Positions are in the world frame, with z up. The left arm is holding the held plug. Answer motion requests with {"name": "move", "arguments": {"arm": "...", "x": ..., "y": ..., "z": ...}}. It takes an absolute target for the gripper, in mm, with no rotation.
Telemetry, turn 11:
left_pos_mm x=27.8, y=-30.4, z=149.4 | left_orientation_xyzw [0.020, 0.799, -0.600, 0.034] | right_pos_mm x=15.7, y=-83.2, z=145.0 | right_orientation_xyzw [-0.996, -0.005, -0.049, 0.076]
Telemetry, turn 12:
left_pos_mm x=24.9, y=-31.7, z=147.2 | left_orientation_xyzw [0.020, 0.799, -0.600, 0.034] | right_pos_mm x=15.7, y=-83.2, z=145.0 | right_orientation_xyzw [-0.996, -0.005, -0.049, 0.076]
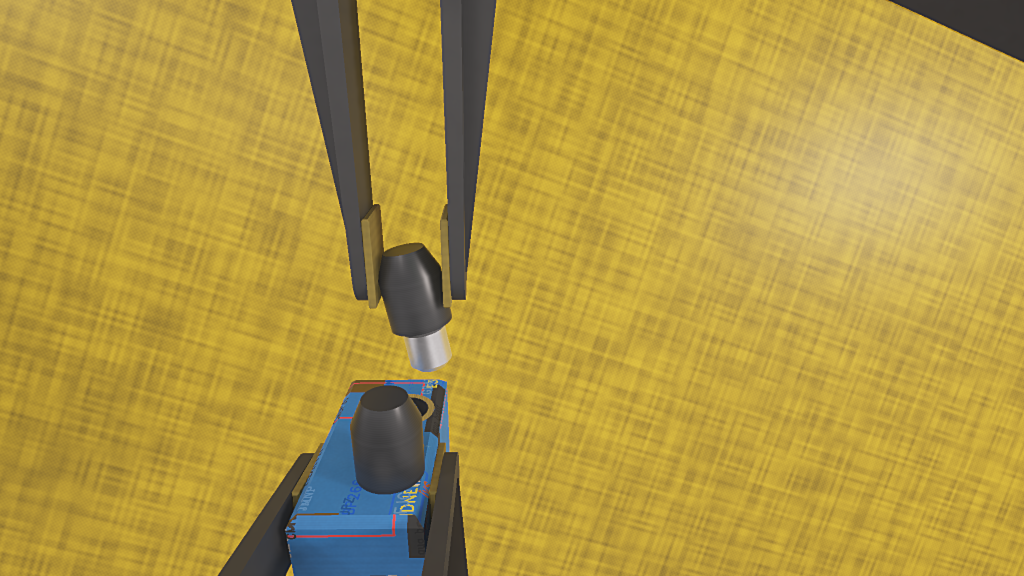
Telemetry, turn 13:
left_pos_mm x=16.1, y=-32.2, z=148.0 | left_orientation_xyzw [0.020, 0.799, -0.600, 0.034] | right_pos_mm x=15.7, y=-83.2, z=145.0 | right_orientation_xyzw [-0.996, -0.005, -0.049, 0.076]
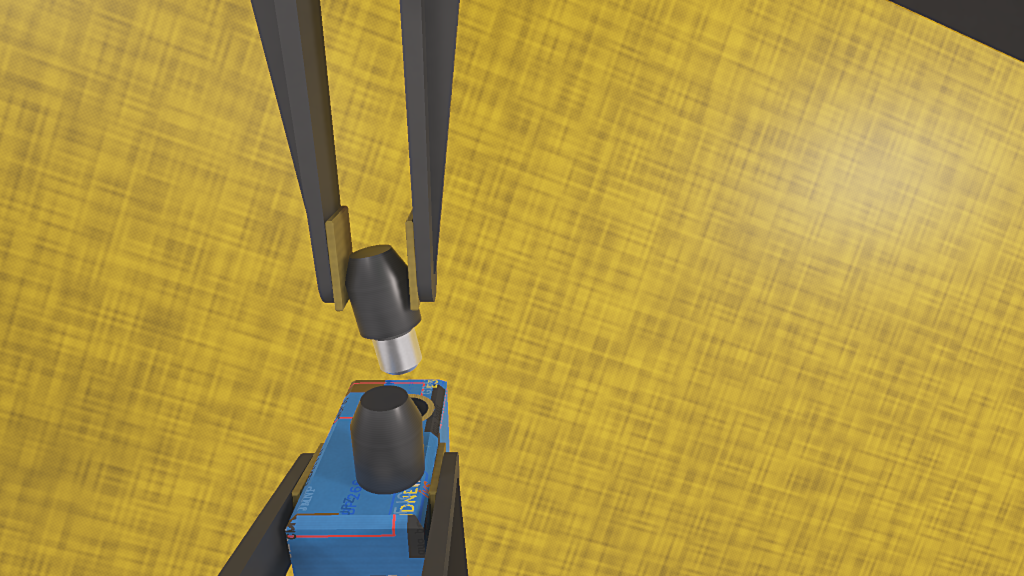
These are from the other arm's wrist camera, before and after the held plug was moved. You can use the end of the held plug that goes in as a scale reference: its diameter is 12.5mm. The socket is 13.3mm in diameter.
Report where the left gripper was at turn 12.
x=24.9, y=-31.7, z=147.2

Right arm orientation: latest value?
[-0.996, -0.005, -0.049, 0.076]

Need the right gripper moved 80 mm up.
{"name": "move", "arguments": {"arm": "right", "x": 15.7, "y": -83.2, "z": 225.0}}
